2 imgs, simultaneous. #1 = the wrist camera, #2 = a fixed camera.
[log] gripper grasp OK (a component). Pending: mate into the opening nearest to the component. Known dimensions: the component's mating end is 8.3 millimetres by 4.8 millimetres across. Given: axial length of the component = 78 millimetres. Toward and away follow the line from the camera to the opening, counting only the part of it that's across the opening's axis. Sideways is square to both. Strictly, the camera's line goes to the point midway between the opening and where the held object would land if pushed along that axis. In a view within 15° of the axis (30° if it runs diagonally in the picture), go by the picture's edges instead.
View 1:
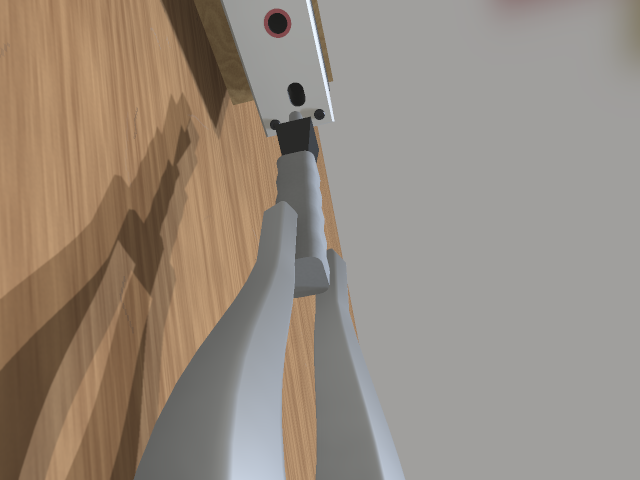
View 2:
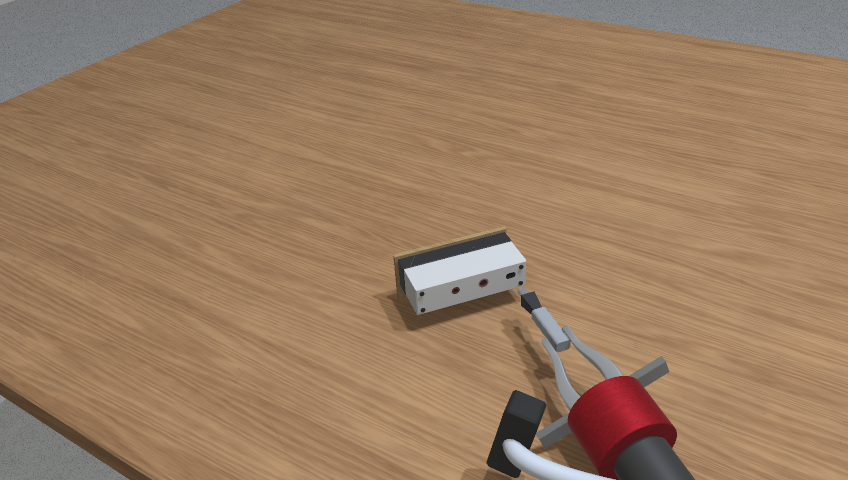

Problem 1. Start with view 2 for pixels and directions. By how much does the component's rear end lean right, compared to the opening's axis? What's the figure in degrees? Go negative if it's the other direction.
0
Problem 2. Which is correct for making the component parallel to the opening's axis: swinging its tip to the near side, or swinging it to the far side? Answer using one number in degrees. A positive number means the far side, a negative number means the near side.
0
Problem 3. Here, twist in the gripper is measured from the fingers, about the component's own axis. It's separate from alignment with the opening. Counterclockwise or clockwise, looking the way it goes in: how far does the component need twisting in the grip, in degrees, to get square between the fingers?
counterclockwise, 24 degrees
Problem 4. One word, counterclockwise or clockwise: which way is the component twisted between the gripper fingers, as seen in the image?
clockwise
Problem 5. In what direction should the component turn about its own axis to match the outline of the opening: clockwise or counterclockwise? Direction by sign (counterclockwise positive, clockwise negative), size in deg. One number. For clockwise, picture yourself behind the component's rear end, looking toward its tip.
0
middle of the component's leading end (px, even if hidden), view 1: [296, 121]
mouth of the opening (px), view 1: [296, 94]
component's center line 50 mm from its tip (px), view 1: [300, 205]
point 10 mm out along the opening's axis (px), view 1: [297, 105]
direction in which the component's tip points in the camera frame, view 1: [-0.06, -0.67, 0.74]
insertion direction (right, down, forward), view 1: [-0.06, -0.67, 0.74]
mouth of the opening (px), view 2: [510, 275]
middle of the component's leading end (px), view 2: [521, 290]
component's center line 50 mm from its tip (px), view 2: [547, 325]
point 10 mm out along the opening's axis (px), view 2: [515, 281]
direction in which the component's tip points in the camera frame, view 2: [-0.34, -0.54, 0.77]
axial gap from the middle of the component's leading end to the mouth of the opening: 0.023 m
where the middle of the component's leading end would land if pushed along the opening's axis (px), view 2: [510, 275]
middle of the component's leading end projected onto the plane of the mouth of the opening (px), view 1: [295, 94]
